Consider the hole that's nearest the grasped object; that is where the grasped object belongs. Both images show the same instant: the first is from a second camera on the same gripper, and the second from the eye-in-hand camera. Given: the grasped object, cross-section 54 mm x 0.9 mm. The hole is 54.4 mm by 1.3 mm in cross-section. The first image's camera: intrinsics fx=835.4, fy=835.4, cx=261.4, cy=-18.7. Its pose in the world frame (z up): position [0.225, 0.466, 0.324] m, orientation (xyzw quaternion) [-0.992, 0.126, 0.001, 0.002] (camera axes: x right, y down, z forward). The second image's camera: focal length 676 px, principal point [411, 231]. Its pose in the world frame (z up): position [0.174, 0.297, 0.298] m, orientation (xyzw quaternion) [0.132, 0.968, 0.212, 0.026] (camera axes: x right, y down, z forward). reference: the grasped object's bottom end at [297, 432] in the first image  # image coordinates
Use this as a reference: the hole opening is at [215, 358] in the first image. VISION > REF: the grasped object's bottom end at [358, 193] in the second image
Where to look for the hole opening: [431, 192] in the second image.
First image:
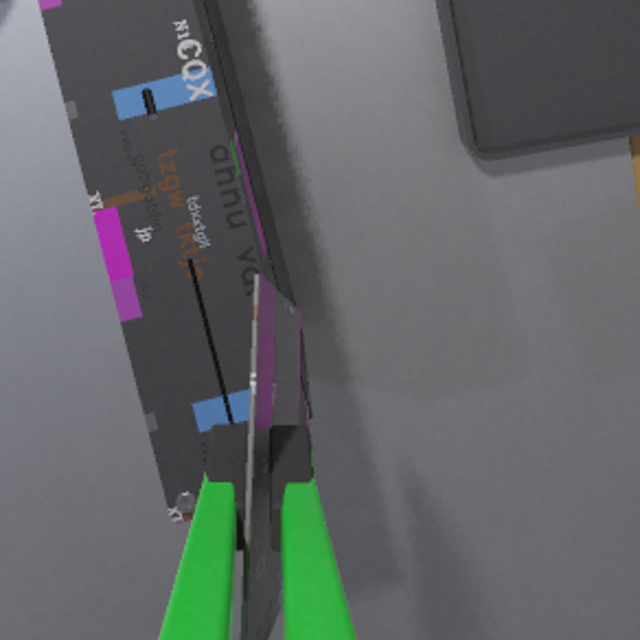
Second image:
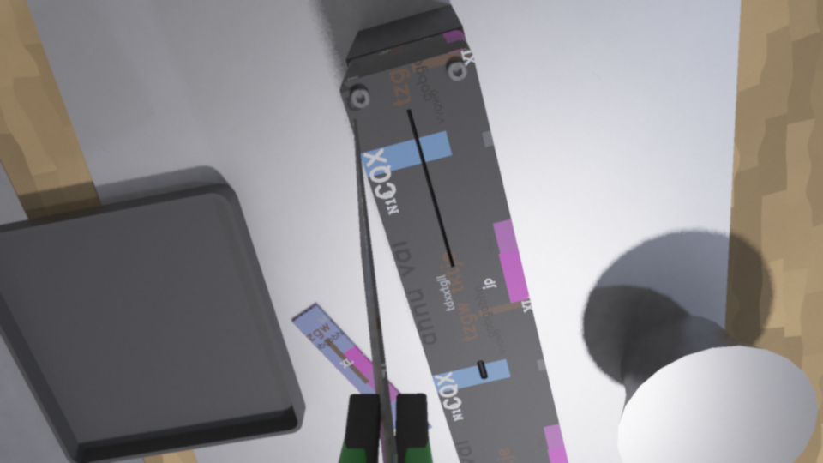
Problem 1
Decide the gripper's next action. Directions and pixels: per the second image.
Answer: Swing the grasped object's tail end 8° left and 25° closer to the camera, pivoting on its tip. Turn it 15° counterclockwise, as seen from its tail end. Shift the grasped object 21.4 mm right and 7.1 mm farther from the camera. Then slide it straight in.
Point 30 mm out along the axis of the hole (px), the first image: [207, 416]
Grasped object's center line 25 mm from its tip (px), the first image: [287, 439]
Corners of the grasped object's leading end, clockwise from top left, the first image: [297, 317], [301, 318], [297, 561], [293, 560]
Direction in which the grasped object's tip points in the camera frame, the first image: [0.12, 0.43, 0.90]
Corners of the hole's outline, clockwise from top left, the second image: [407, 113], [411, 111], [454, 263], [450, 264]
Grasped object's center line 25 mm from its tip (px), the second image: [366, 264]
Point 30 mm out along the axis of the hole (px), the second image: [435, 232]
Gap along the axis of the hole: 21.2 mm
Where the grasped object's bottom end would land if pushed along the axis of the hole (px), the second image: [363, 168]
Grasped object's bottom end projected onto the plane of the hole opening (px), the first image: [294, 390]
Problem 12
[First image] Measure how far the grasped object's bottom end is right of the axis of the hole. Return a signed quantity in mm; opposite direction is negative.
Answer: 21.2
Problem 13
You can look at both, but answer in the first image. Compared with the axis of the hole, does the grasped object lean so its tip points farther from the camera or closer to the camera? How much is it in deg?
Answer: 25° farther
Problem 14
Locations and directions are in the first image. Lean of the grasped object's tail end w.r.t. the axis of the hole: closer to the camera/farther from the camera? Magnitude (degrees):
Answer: 25° closer
